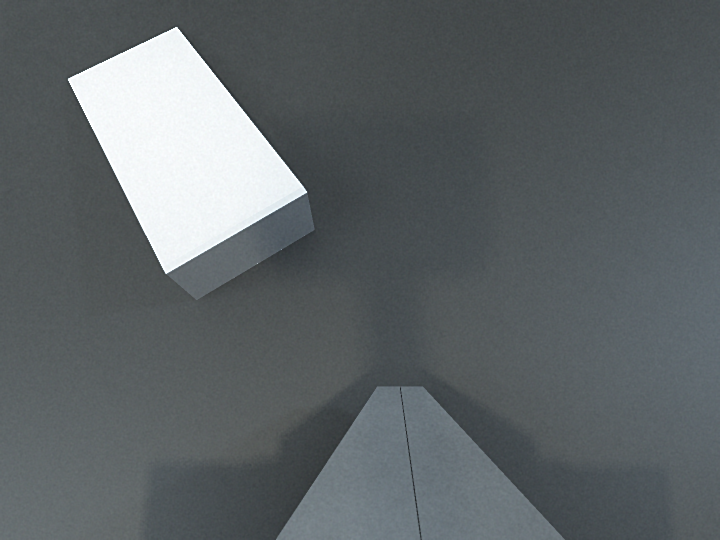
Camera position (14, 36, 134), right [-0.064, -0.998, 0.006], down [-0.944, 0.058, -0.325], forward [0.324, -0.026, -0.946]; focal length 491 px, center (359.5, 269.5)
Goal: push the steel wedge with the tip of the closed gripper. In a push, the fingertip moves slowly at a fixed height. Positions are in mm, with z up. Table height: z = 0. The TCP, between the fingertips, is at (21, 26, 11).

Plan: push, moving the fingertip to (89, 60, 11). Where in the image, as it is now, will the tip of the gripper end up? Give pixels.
(256, 165)

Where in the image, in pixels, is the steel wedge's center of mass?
(196, 166)

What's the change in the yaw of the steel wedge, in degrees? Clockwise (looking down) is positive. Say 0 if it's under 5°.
-16

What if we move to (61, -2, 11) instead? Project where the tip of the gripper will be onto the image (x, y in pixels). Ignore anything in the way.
(487, 243)
